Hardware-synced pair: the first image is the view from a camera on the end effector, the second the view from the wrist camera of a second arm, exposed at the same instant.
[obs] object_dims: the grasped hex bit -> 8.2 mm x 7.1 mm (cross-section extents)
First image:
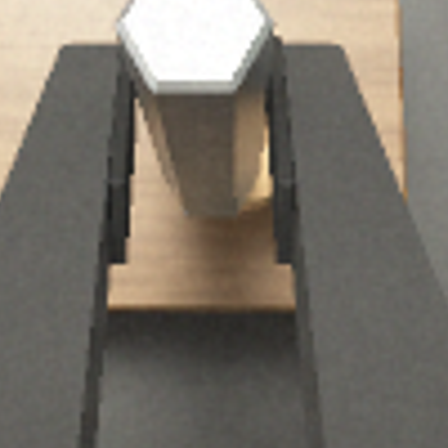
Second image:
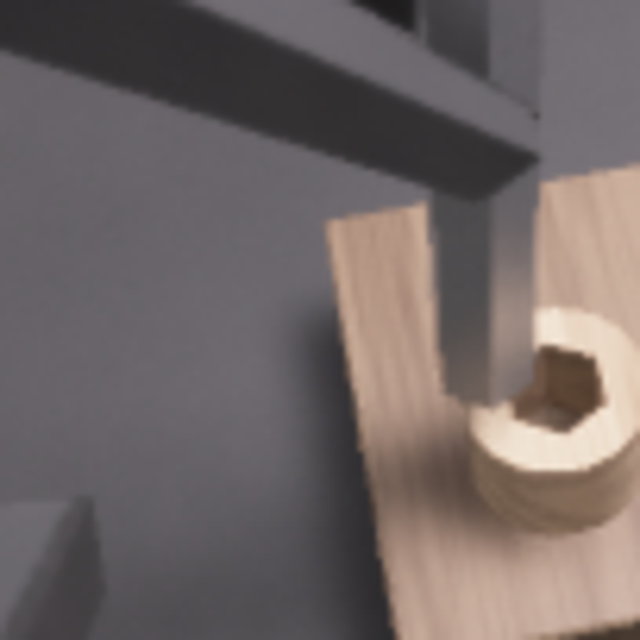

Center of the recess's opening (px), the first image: [235, 114]
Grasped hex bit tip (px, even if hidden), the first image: [211, 174]
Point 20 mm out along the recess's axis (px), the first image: [241, 75]
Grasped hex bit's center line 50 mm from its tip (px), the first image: [193, 22]
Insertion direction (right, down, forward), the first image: [0.00, 0.27, 0.96]
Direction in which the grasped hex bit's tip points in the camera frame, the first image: [0.02, 0.32, 0.95]
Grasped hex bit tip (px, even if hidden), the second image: [484, 369]
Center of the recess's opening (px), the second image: [555, 388]
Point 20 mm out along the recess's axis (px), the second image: [547, 240]
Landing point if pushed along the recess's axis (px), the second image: [485, 378]
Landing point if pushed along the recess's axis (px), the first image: [211, 175]
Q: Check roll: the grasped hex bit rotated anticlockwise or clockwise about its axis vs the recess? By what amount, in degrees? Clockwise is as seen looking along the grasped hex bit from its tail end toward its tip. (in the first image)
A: 0 degrees
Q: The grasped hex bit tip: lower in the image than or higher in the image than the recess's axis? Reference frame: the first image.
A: Lower
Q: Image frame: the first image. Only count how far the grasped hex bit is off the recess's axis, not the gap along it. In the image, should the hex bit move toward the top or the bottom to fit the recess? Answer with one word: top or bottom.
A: top
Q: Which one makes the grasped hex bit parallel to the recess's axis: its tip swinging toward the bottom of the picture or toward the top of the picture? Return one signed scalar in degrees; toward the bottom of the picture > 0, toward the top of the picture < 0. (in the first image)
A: -3
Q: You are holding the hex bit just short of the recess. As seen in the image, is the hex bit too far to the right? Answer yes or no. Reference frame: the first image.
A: No
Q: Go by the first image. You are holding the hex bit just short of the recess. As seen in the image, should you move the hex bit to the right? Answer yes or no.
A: Yes
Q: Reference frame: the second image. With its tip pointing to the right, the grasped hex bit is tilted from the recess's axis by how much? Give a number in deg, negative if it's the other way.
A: -3
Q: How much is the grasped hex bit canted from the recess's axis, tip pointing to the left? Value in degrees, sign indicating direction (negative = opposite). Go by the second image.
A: 3
